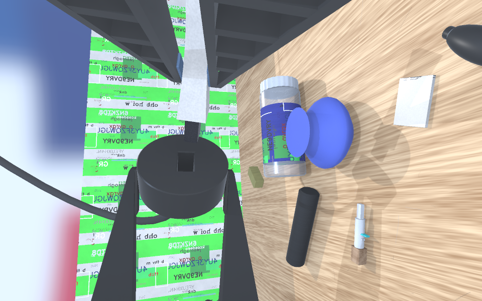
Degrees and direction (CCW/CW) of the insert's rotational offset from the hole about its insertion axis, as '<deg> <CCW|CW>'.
9 CW

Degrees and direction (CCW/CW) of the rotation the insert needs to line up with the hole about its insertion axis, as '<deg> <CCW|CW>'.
9 CCW

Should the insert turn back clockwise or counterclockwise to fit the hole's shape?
counterclockwise

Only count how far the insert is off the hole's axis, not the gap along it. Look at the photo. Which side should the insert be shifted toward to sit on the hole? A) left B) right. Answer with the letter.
A

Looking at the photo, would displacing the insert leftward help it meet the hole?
Yes

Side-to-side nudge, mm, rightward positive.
-2 mm

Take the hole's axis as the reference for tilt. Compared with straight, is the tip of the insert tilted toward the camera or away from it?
The tip is tilted 9° toward the camera.

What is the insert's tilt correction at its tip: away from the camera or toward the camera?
The tip needs 9° away from the camera.

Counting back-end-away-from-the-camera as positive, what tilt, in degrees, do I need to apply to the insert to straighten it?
-9 degrees

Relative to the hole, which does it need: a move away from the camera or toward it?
toward

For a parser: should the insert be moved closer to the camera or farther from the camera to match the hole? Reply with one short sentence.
It should be moved closer to the camera.

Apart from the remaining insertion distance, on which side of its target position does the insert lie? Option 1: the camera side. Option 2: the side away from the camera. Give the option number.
2
